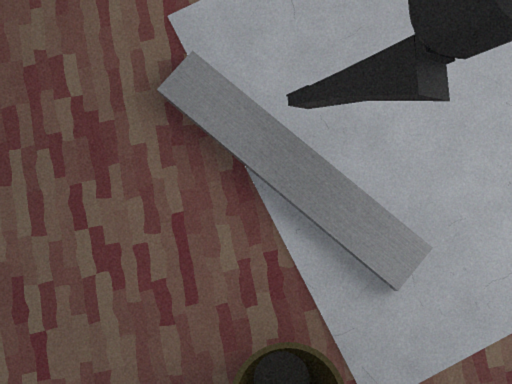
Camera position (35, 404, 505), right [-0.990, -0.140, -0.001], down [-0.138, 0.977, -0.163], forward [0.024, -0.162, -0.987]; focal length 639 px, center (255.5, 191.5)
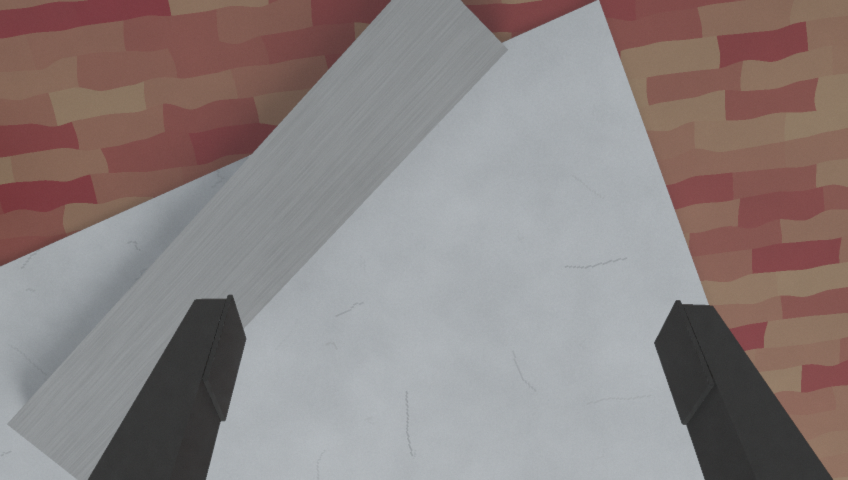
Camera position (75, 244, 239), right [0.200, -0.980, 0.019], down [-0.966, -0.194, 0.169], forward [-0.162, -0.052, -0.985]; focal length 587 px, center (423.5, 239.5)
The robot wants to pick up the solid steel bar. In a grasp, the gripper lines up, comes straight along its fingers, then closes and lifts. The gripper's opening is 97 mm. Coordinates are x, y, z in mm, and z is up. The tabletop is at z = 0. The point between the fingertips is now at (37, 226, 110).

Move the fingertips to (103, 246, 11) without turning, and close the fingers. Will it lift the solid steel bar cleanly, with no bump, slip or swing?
No

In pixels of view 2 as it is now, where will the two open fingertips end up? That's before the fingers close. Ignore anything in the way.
(291, 59) and (550, 64)

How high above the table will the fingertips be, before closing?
11 mm

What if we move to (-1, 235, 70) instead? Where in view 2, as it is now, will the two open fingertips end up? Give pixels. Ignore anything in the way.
(231, 390) and (550, 393)

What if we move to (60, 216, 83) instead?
(319, 212) and (678, 217)
